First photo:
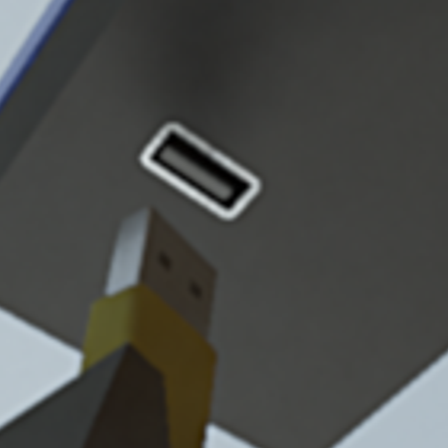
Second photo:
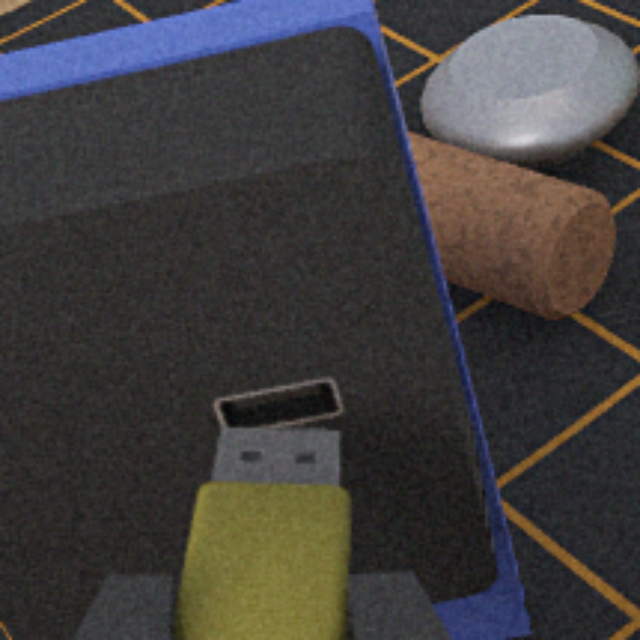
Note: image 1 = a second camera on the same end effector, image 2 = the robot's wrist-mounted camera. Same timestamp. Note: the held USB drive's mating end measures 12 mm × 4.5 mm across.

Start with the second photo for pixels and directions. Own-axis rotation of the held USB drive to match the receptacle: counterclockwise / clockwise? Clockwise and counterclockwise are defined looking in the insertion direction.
counterclockwise
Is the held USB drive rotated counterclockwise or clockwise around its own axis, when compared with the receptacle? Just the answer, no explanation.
clockwise
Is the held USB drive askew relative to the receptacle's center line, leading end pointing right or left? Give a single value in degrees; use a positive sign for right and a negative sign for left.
+4
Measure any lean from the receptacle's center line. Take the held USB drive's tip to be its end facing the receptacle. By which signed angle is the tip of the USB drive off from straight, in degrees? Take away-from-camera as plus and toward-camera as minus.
+14°
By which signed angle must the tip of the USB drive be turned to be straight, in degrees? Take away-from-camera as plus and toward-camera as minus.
-14°
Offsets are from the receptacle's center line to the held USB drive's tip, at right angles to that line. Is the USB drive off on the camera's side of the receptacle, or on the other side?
the camera's side
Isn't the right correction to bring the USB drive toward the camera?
No
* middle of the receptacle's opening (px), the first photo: x=201, y=172
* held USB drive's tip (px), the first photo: x=170, y=245
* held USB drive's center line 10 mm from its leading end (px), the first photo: x=159, y=313
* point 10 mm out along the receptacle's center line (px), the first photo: x=204, y=219
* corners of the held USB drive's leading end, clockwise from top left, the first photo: x=120, y=220, x=151, y=203, x=219, y=270, x=188, y=284
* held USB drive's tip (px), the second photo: x=281, y=446
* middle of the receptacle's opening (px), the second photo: x=278, y=407
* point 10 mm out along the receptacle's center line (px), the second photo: x=280, y=473
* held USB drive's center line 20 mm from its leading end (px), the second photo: x=268, y=561
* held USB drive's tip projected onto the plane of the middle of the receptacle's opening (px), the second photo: x=279, y=375
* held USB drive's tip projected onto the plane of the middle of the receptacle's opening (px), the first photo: x=168, y=195
